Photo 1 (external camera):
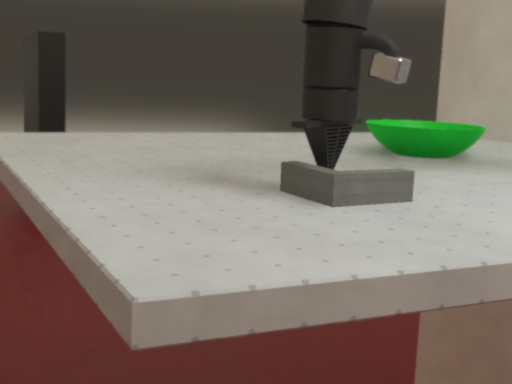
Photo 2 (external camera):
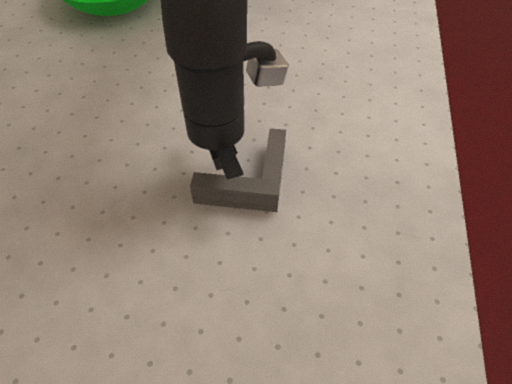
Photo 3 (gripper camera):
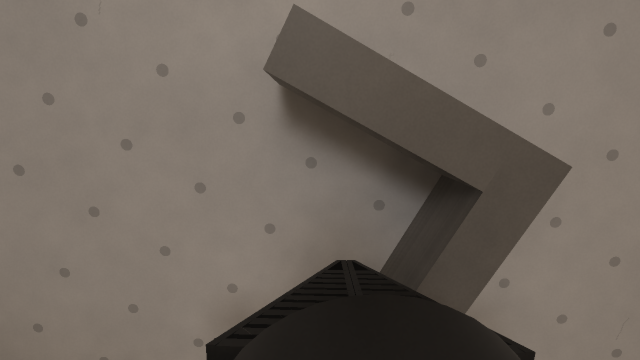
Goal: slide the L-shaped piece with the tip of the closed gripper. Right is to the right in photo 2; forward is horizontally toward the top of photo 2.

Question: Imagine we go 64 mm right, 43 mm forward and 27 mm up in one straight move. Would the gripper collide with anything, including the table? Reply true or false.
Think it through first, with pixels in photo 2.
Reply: Path of the gripper's tip: (219, 167) to (276, 123)
Height above the table: 18 mm to 45 mm
Nothing is in the way.
Answer: false
